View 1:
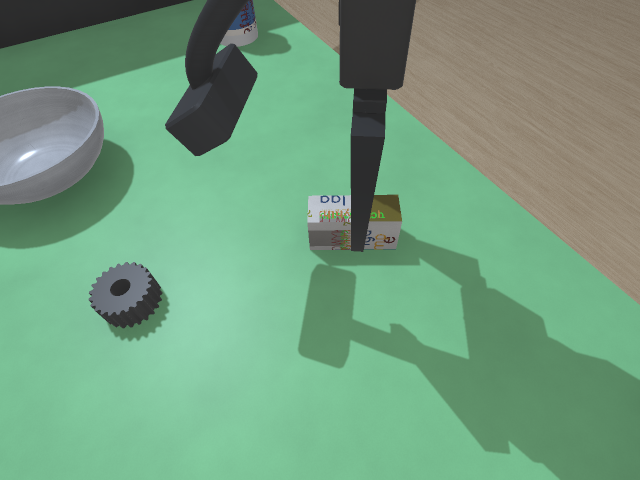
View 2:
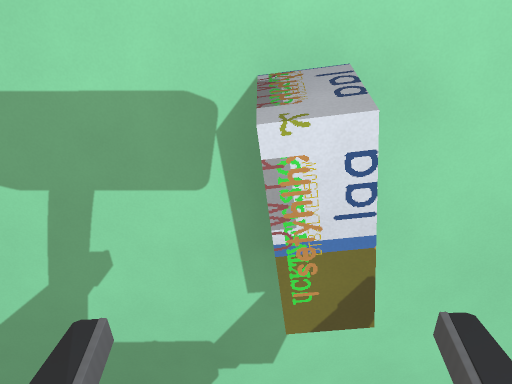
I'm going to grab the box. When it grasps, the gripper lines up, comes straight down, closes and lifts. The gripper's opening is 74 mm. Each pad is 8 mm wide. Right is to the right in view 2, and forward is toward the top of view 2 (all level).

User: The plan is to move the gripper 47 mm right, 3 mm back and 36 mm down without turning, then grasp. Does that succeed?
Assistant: No

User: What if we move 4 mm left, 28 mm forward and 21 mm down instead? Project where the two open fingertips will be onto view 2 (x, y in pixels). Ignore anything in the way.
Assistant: [99, 175] and [414, 167]

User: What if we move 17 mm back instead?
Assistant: [123, 373] and [420, 368]

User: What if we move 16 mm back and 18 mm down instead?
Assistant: [139, 316] and [400, 311]
